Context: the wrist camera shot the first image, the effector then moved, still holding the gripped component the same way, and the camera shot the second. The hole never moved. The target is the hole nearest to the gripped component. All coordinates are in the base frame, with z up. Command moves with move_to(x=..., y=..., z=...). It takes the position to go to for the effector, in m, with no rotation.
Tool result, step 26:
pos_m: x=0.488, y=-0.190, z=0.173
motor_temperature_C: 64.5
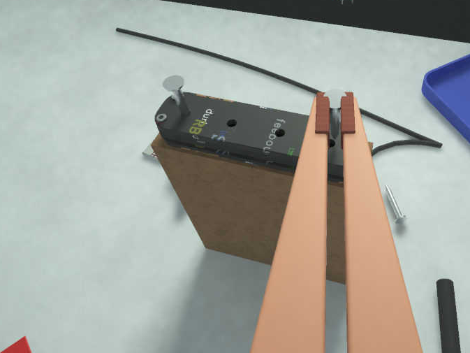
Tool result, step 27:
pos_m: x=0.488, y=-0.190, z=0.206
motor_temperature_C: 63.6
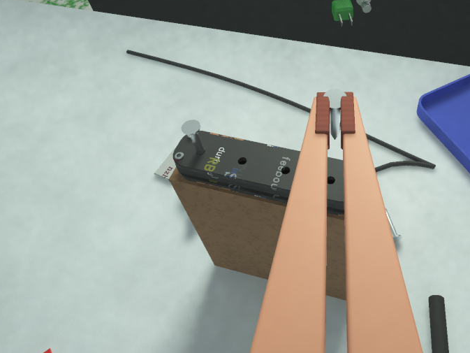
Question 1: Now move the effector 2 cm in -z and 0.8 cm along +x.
move_to(x=0.496, y=-0.190, z=0.186)
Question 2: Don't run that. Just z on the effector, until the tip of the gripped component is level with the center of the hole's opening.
move_to(x=0.488, y=-0.190, z=0.172)
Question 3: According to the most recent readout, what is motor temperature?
63.6 C
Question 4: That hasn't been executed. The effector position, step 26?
x=0.488, y=-0.190, z=0.173
